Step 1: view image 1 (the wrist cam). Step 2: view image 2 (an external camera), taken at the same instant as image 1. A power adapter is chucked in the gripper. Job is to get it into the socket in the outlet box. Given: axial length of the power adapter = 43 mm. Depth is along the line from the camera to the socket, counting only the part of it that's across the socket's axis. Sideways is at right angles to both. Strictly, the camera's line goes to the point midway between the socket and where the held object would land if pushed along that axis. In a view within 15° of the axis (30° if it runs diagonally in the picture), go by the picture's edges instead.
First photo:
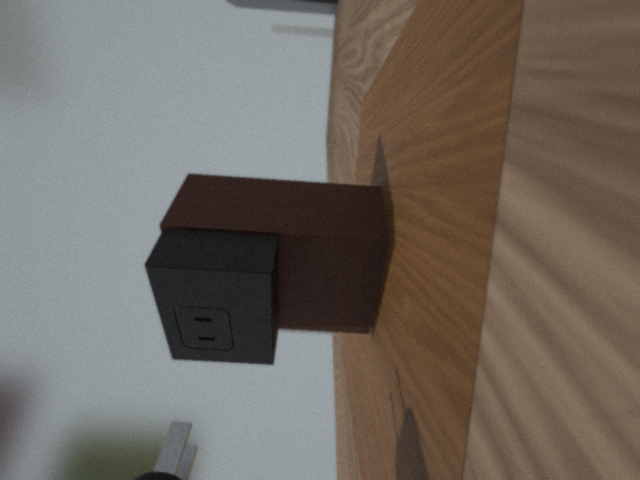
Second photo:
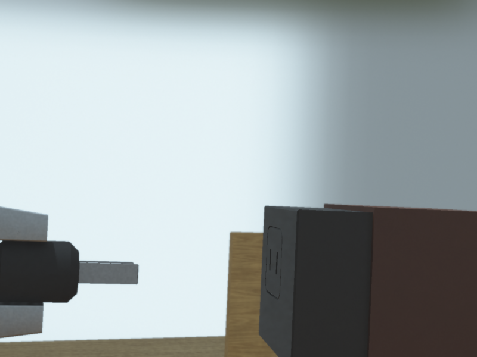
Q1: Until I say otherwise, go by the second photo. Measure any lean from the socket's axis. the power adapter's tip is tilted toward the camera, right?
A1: no
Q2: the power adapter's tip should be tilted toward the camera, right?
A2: yes
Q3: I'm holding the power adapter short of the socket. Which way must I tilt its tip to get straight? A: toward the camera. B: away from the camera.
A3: A
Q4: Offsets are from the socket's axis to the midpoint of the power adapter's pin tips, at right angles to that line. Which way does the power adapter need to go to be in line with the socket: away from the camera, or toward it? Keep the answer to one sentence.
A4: It needs to go away from the camera.
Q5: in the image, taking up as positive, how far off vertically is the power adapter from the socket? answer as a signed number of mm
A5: -5.0 mm
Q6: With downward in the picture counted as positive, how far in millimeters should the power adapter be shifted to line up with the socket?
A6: -5.0 mm
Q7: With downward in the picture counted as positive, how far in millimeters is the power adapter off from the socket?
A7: +5.0 mm
